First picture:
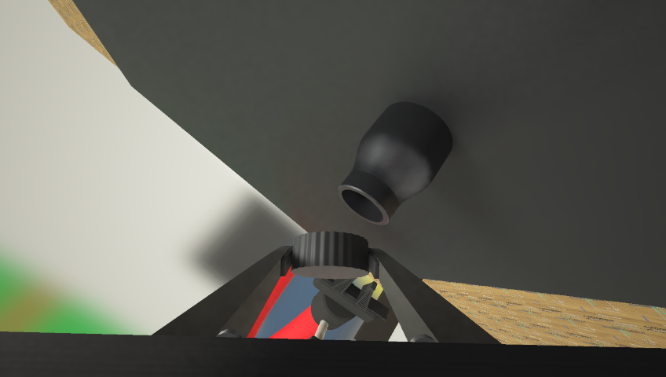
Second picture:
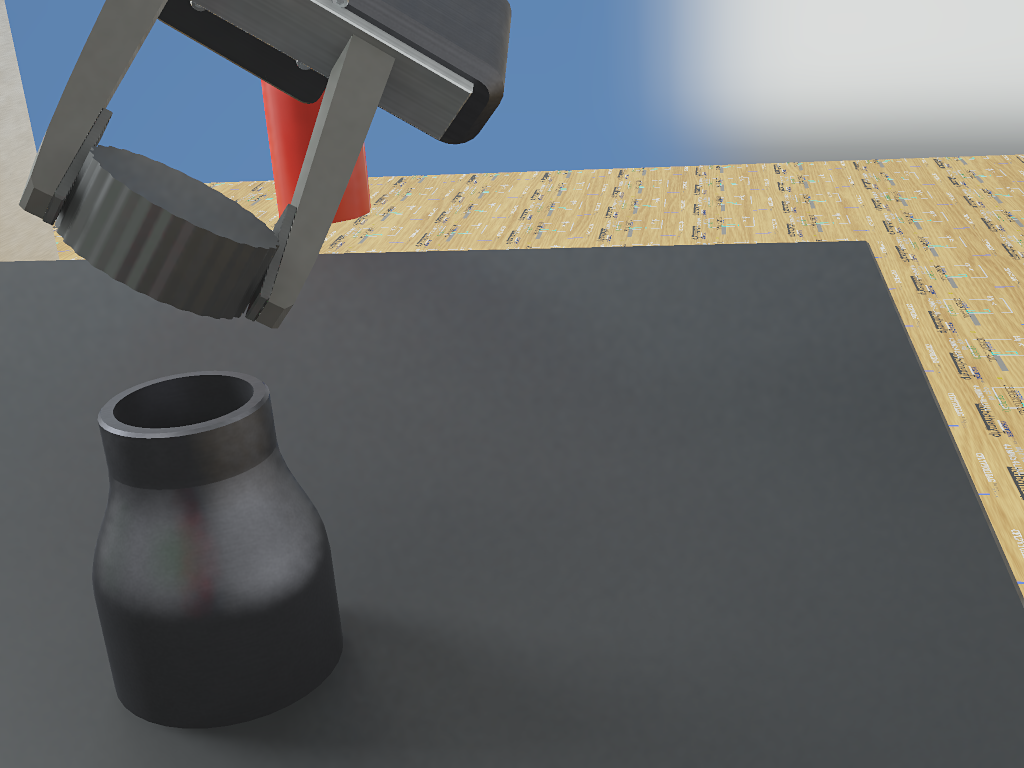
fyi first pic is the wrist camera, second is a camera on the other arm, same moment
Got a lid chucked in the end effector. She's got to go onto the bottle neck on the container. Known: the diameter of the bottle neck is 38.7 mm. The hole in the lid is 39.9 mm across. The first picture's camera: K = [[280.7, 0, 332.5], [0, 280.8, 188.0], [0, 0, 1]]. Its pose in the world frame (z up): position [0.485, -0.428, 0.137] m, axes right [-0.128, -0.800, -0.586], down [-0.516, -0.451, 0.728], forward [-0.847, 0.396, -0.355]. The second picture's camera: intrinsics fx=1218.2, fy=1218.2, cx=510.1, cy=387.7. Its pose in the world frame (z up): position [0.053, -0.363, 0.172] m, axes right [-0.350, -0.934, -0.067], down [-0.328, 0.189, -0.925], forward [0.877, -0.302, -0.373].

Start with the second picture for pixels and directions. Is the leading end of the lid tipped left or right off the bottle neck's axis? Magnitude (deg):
Left, 34 degrees
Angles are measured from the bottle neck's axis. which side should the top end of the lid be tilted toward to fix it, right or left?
left
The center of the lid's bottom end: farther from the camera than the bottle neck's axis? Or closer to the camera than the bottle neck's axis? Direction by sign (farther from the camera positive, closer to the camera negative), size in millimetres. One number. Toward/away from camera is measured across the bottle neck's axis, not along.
+3
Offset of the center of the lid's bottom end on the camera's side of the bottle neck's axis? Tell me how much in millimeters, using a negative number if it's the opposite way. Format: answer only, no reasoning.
-3
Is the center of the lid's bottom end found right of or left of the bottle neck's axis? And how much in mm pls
Left, 2 mm
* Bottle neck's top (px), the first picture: (361, 206)
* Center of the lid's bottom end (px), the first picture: (330, 242)
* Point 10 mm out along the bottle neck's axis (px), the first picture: (353, 218)
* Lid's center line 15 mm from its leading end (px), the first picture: (330, 268)
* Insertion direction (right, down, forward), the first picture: [0.59, -0.73, 0.36]
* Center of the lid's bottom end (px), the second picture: (152, 266)
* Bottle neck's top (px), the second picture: (184, 400)
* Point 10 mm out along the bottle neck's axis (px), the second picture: (176, 359)
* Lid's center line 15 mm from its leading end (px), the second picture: (182, 208)
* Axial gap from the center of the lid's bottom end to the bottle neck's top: 31 mm
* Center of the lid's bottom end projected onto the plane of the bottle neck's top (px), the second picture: (176, 397)
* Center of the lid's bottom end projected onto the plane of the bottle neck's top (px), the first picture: (359, 203)
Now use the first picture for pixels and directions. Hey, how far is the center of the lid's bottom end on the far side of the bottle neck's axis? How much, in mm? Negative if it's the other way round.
-2
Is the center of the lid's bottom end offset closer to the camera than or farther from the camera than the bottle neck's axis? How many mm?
Closer, 2 mm
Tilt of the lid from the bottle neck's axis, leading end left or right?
Left
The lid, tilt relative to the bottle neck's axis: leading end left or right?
Left
